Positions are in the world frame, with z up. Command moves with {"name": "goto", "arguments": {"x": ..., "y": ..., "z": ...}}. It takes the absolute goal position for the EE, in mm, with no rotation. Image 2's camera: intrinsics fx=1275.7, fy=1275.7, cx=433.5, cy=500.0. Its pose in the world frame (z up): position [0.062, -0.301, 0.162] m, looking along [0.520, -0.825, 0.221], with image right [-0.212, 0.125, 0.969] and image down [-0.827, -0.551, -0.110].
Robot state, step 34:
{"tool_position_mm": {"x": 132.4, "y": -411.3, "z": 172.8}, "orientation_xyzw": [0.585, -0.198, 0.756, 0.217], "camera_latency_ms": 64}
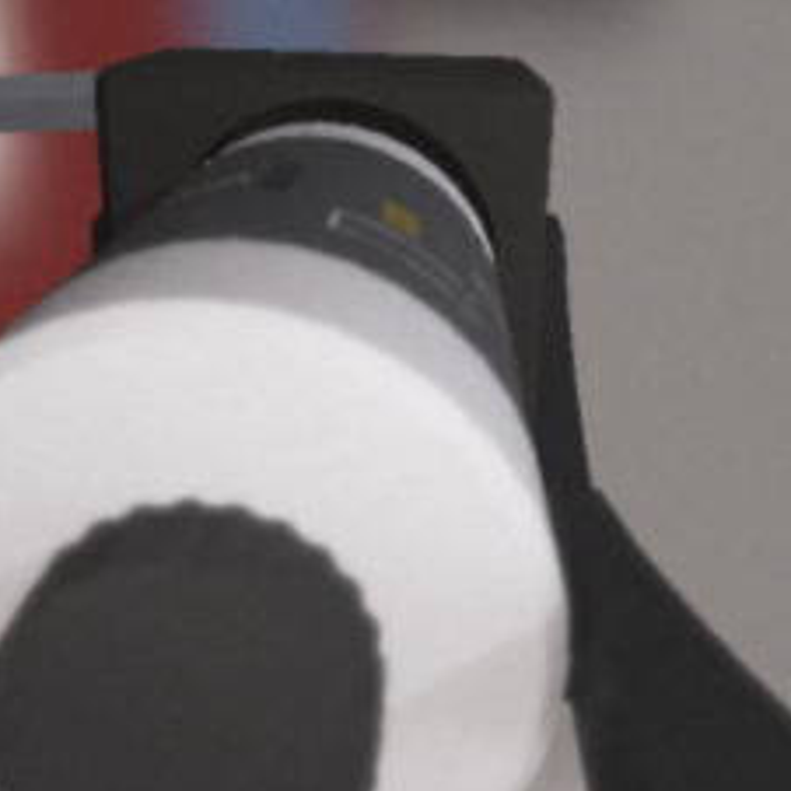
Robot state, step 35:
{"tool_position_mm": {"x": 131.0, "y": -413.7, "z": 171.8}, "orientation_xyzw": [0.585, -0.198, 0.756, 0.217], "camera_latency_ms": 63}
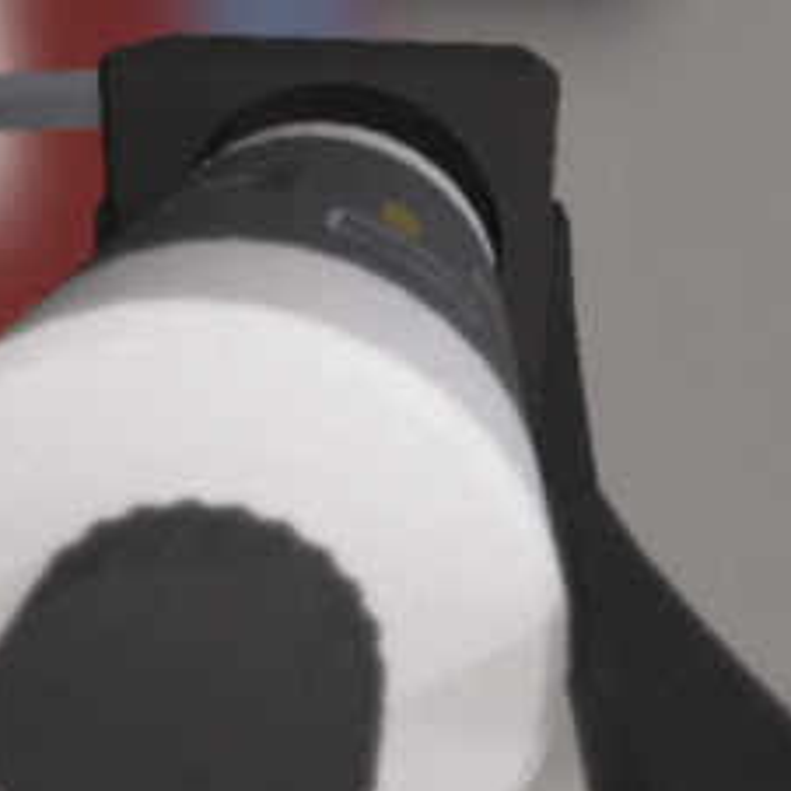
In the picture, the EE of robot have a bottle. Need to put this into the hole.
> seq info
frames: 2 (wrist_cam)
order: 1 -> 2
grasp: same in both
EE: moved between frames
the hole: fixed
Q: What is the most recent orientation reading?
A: [0.585, -0.198, 0.756, 0.217]

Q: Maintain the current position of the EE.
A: {"name": "goto", "arguments": {"x": 131.0, "y": -413.7, "z": 171.8}}

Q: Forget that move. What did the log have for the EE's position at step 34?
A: {"x": 132.4, "y": -411.3, "z": 172.8}
